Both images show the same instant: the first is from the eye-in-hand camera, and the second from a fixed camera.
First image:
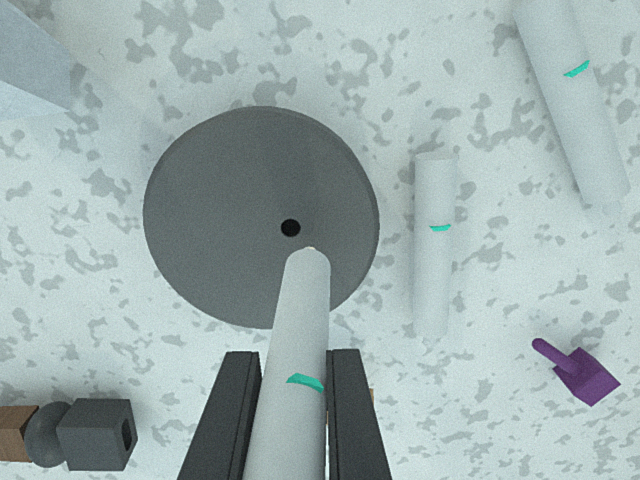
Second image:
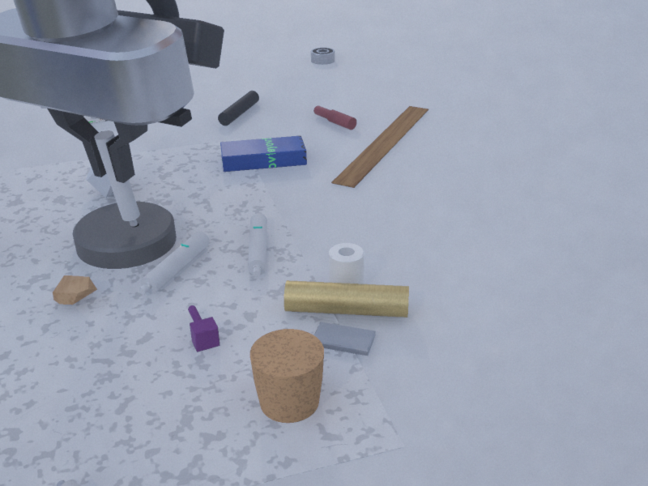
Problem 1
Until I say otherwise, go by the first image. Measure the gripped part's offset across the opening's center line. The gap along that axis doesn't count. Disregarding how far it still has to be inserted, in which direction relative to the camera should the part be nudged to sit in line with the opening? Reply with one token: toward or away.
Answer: toward
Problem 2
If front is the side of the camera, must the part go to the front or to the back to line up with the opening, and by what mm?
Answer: To the front, 4.7 mm.
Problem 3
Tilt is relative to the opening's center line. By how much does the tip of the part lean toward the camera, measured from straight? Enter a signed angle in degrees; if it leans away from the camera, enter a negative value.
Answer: 7°
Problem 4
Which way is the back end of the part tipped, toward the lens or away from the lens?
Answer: Away from the lens
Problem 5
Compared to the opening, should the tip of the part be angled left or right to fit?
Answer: Left.
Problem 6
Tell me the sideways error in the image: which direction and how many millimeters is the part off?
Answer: Right, 5.0 mm
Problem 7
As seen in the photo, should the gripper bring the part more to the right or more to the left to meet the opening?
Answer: It should bring it more to the left.
